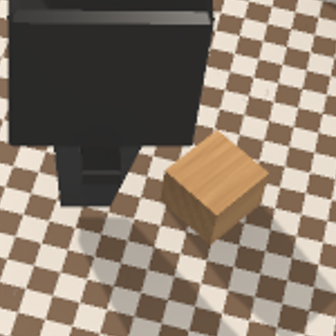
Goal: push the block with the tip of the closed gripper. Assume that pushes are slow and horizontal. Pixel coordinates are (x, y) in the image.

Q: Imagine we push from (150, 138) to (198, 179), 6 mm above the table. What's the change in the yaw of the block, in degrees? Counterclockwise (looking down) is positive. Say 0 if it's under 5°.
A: 0
